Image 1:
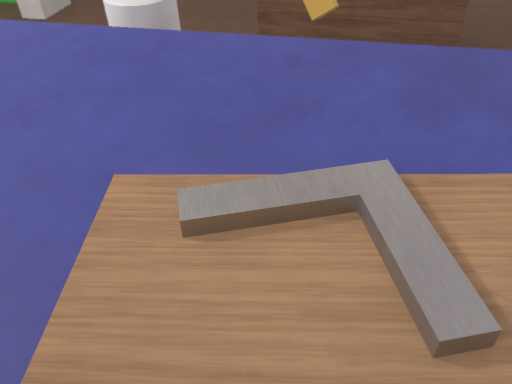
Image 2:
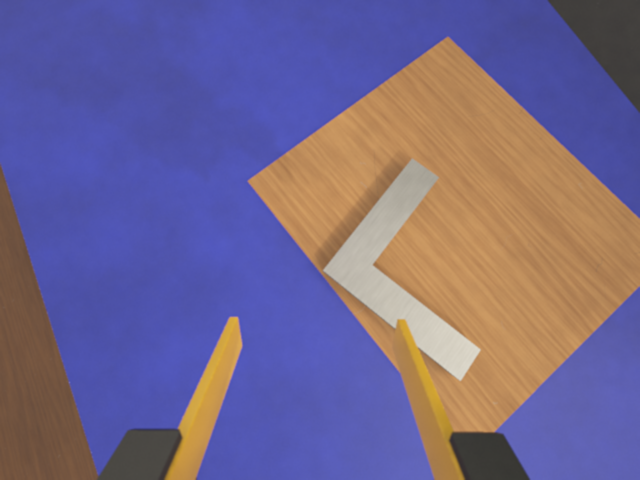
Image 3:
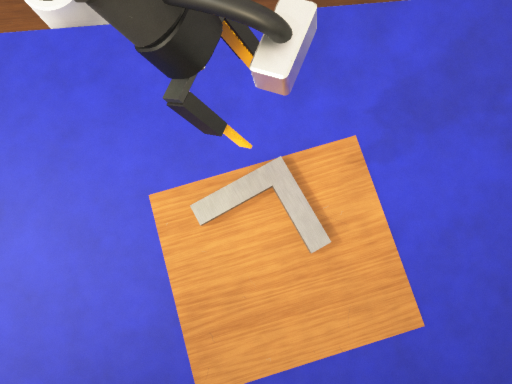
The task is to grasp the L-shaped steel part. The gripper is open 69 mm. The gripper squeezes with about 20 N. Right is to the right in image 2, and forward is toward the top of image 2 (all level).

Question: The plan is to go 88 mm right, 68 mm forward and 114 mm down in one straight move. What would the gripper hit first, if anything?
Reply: The L-shaped steel part
